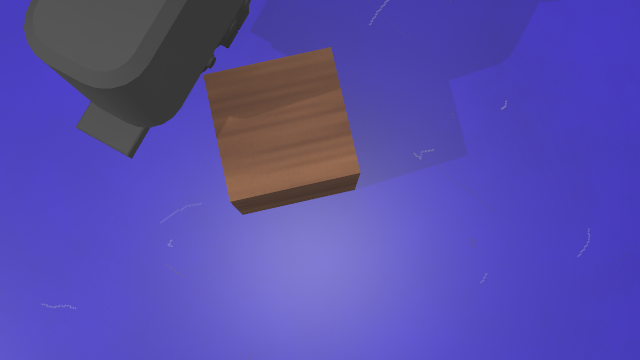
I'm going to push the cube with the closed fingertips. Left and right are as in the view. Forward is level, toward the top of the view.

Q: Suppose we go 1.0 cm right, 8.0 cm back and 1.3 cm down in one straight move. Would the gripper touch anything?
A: Yes
